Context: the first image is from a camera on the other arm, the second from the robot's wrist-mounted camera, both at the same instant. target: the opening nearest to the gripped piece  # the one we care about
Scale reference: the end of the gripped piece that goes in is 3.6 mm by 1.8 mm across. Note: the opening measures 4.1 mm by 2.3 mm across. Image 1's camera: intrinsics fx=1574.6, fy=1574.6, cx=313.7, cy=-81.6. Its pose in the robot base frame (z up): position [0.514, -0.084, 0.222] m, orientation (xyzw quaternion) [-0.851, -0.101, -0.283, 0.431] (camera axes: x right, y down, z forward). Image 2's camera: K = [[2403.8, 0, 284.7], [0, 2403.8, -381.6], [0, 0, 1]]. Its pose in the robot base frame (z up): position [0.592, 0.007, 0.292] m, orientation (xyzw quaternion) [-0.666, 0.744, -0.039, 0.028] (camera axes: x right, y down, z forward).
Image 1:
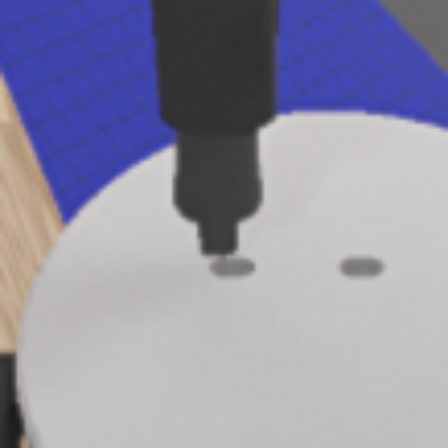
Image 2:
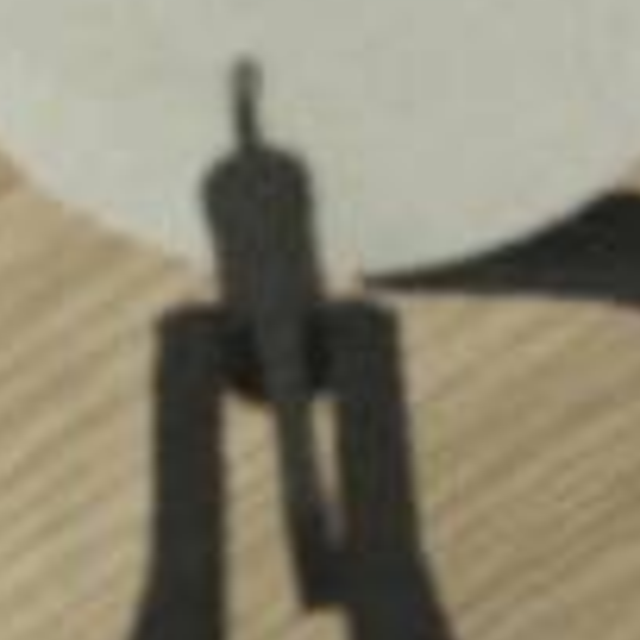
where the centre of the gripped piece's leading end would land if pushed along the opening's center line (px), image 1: [219, 265]
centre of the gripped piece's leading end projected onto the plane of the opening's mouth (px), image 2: [243, 94]

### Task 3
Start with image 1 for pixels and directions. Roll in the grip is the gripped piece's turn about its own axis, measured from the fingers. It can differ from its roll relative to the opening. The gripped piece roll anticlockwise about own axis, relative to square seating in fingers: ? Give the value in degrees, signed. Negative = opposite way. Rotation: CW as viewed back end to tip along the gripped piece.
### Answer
6
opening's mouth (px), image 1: [231, 267]
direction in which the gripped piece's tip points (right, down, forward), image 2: [-0.12, -0.46, 0.88]
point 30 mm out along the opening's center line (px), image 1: [220, 5]
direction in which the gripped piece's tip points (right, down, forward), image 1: [-0.03, 0.76, 0.64]
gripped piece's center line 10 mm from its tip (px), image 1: [217, 174]
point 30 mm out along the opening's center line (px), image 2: [257, 436]
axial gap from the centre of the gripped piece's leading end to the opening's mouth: 2.2 mm

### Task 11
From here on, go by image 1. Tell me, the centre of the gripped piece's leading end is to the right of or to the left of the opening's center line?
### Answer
left

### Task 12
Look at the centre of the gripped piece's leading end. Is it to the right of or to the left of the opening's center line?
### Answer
left
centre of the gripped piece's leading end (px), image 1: [218, 248]
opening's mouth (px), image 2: [246, 81]
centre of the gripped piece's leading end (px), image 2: [244, 116]
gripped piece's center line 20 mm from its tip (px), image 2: [279, 336]

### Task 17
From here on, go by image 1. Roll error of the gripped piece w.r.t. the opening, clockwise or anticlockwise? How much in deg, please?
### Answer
anticlockwise, 6°
